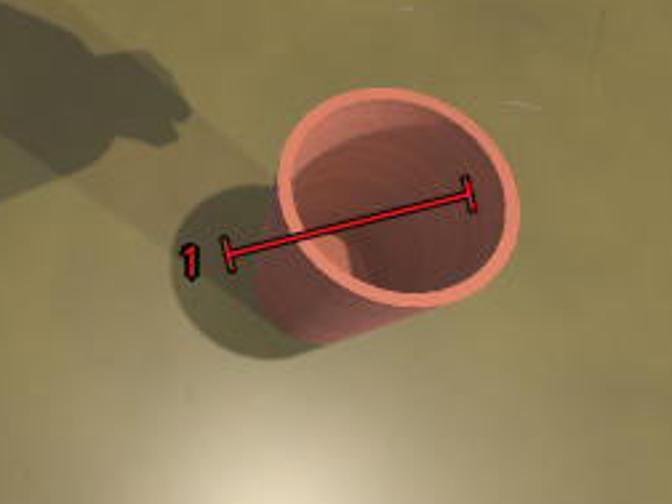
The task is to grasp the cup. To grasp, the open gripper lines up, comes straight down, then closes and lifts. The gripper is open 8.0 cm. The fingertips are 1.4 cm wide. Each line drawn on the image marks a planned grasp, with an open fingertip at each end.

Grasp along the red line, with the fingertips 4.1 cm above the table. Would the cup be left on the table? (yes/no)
no
